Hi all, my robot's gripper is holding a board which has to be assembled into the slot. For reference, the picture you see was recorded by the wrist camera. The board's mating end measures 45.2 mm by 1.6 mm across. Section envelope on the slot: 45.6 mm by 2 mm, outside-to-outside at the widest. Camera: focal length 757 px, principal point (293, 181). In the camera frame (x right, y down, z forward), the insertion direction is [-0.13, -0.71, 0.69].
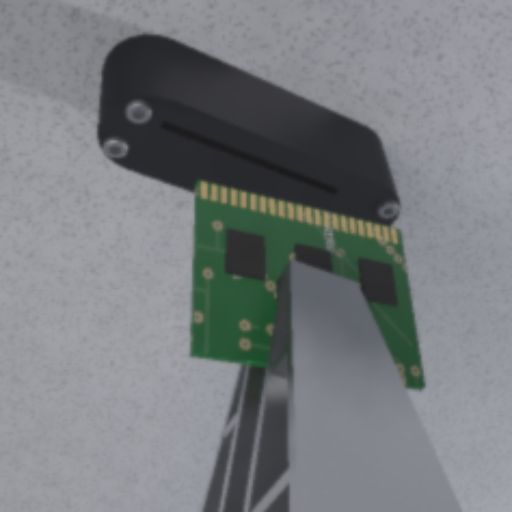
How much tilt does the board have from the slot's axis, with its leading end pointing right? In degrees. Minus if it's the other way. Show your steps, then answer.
Leading end at (303, 207)
10 mm back along its center line: (306, 250)
If it were straight, that would be at (310, 246)
The difference has a component of 4.6 px left
At about 5.24 px/mm, that's 4.6 / 5.24 = 0.9 mm
Its rear end leans asin(0.9 / 10) = 5° that way, so its leading end points right
So: 5

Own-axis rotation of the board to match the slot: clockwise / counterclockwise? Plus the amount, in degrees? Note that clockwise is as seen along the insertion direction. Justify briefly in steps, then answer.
Across its leading end, its midline runs from (198, 182) to (397, 230)
Matched to the slot, that would run from (205, 173) to (388, 237)
So it's rolled about 8° counterclockwise
So: clockwise, 8°

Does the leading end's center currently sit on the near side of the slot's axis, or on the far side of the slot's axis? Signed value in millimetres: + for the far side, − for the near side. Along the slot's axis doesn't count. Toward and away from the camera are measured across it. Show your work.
Leading end at (303, 207), slot at (255, 161)
Gap along the axis ≈ 19.9 mm
Pushed straight in, it lands at (291, 140)
Its miss has a component of 15.0 px to the near side
Scale that way ≈ 3.3 px/mm
Offset = 15.0 / 3.3 = 4.5 mm
So: -4.5

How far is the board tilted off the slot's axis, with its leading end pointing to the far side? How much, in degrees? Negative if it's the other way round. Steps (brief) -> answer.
Leading end at (303, 207)
10 mm back along its center line: (306, 250)
If it were straight, that would be at (310, 246)
The difference has a component of 4.4 px to the far side
At about 3.29 px/mm, that's 4.4 / 3.29 = 1.3 mm
Its rear end leans asin(1.3 / 10) = 7° that way, so its leading end points to the near side
So: -7

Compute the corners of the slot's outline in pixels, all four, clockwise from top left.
(164, 122), (339, 190), (334, 195), (160, 128)

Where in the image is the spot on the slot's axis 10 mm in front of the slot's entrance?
(259, 193)

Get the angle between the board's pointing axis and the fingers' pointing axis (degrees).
16°
